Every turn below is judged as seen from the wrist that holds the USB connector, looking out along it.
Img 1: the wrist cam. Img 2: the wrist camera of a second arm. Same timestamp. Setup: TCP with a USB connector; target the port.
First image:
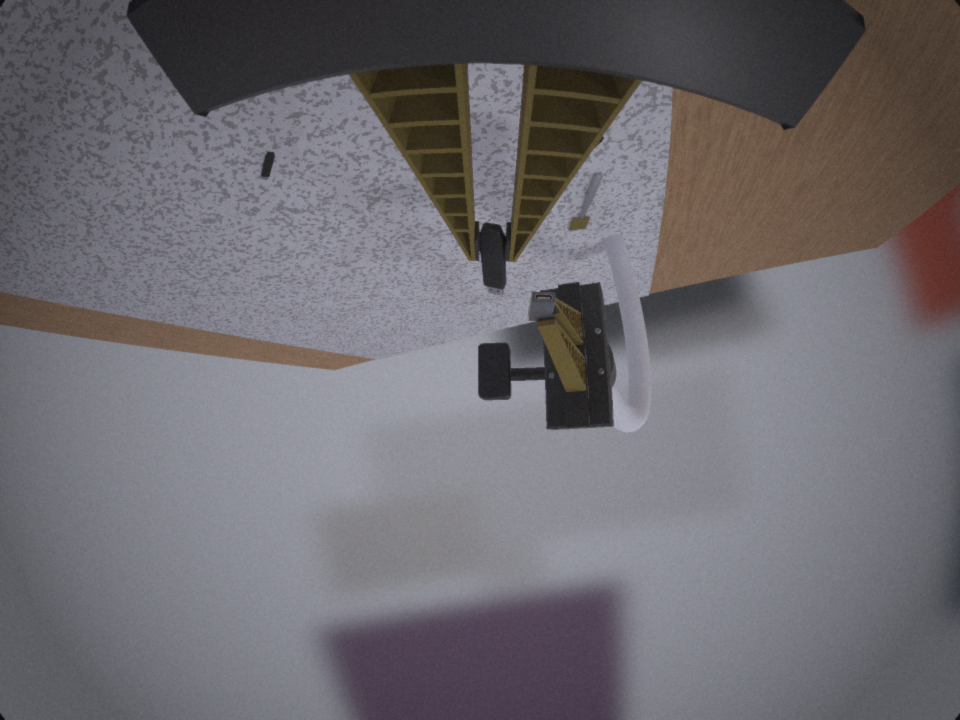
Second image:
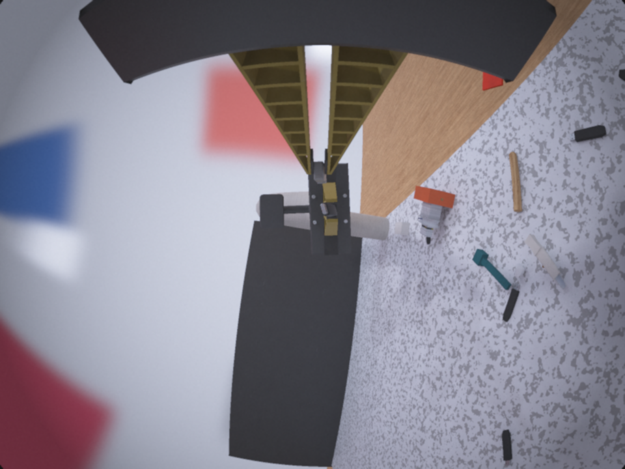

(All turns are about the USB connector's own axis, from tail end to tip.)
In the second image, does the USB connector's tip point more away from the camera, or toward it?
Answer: Toward
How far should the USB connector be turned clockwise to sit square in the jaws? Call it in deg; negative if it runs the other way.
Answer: -15.0
